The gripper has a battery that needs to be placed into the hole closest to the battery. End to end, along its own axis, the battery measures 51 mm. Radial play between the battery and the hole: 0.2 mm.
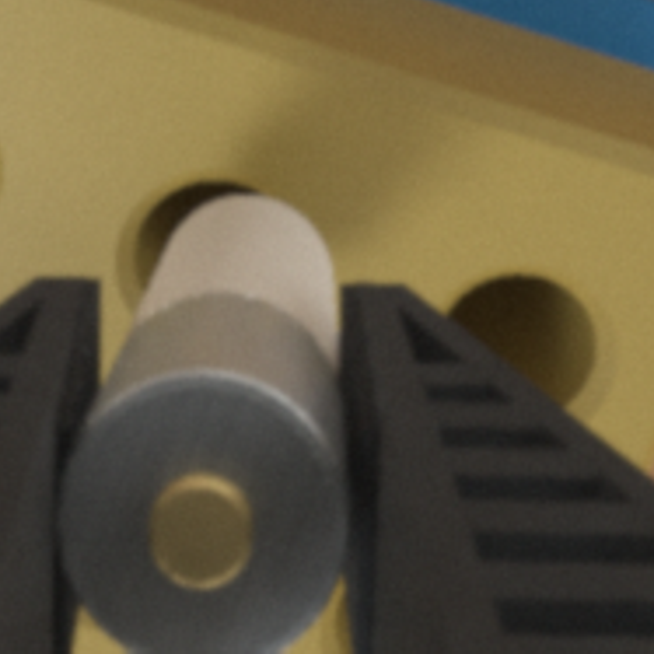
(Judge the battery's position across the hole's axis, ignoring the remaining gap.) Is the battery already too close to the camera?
Yes

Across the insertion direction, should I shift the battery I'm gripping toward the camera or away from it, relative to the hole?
I should shift it away from the camera.

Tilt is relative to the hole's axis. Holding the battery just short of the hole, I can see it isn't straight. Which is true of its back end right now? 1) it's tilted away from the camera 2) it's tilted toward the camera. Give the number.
2

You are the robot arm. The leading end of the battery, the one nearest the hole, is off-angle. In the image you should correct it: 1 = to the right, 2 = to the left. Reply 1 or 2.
2

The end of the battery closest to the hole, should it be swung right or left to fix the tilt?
It should be swung left.

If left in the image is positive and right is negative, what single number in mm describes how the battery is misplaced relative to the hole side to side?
-3 mm

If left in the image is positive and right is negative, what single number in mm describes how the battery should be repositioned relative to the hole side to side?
+3 mm

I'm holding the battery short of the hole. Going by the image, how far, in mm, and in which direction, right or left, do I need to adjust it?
3 mm, left
